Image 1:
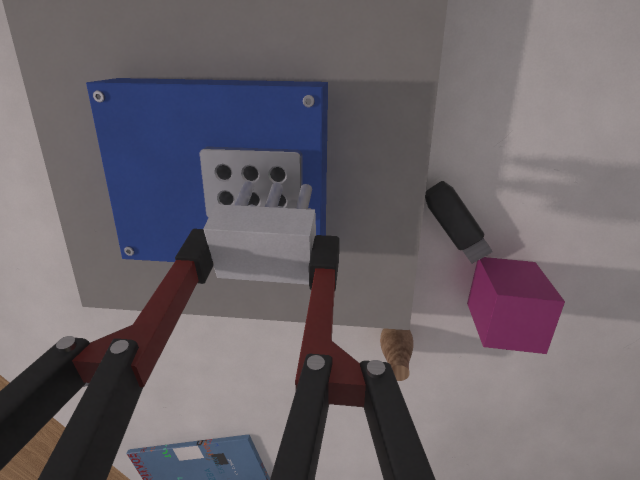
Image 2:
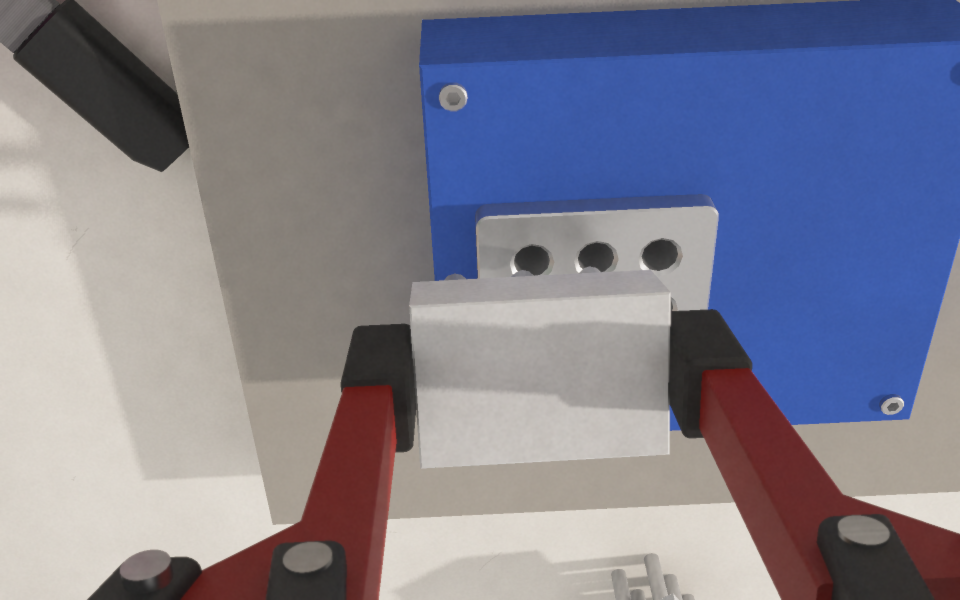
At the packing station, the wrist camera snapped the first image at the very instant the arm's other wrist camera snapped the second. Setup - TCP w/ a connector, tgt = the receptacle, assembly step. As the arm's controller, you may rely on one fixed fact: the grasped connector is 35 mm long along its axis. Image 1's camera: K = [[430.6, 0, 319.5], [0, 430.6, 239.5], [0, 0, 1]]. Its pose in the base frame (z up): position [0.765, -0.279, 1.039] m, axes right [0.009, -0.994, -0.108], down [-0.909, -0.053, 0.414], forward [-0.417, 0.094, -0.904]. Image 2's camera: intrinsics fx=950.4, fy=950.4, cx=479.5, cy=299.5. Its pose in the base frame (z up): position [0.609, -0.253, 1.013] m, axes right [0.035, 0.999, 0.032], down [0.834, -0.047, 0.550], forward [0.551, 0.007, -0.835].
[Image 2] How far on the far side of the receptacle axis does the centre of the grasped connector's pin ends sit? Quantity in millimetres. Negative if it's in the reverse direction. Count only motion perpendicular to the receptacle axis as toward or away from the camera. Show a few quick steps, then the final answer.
Image 2: leading end at (523, 315), receptacle at (595, 287)
Image 1: leading end at (278, 199), receptacle at (251, 187)
Let g be the gap along the axis, d the offset away from image 2's camera, and s the offset to the right in image 2
s ≈ -13.9 mm
In image 2 it looks 1.8 mm out along the axis: 0.55 g + 0.83 d + 0.06 s = 1.8
In image 1 it looks -3.5 mm out along the axis: 0.39 g - 0.6 d + 0.7 s = -3.5
Solving: g = 10.3 mm, d = -3.7 mm
Answer: -3.7
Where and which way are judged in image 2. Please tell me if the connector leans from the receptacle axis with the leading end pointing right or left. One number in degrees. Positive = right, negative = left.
-4
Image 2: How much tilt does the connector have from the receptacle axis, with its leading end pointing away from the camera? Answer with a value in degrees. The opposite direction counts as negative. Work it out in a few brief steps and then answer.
If it were straight, the connector would be seen about 35° from end-on
It's seen about 17° from end-on
Its rear end leans 35 - 17 = 18° towards the camera, so its leading end points away from the camera
Answer: 18
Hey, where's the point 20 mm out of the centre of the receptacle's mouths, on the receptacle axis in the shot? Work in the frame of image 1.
(238, 202)
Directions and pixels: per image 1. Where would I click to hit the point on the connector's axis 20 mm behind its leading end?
(268, 230)
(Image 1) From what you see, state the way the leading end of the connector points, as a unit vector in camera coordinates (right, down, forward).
[0.12, -0.68, 0.73]
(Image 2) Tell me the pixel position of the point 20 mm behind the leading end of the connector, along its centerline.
(533, 350)
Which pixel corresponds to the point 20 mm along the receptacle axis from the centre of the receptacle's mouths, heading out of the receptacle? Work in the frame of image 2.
(610, 350)
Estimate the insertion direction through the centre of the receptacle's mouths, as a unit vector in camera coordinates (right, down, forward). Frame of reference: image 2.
[-0.03, -0.55, 0.83]
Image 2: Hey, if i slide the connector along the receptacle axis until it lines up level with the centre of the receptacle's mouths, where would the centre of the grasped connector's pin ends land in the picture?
(520, 284)
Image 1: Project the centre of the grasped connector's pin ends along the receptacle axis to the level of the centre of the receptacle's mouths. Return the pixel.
(283, 191)
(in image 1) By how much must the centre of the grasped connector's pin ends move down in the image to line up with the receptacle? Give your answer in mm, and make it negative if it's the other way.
-1.5
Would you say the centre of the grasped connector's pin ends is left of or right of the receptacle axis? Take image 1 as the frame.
Right
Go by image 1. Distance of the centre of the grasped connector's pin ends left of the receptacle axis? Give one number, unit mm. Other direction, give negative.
-14.3
